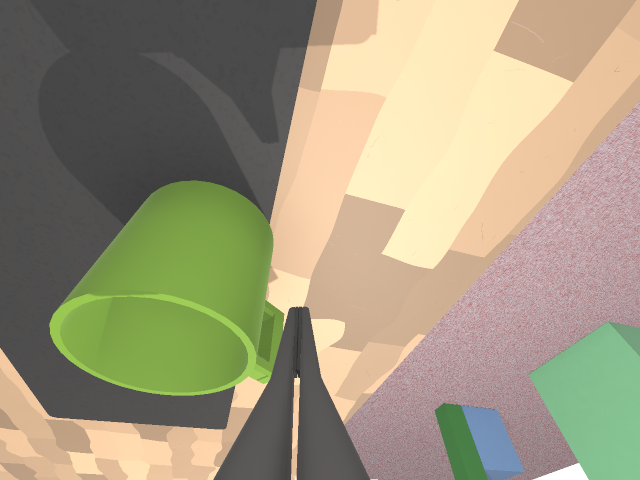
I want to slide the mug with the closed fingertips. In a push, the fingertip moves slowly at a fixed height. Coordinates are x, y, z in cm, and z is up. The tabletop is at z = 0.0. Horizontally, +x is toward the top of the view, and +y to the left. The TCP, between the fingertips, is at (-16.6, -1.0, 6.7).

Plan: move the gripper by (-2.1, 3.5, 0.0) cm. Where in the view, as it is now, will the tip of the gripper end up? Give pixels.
(226, 339)

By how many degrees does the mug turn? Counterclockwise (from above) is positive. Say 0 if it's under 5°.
-11

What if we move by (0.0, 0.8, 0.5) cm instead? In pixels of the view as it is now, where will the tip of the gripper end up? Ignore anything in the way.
(280, 321)

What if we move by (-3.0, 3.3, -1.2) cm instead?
(239, 328)

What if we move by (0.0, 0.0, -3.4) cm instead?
(301, 257)

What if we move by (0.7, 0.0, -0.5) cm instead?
(299, 292)
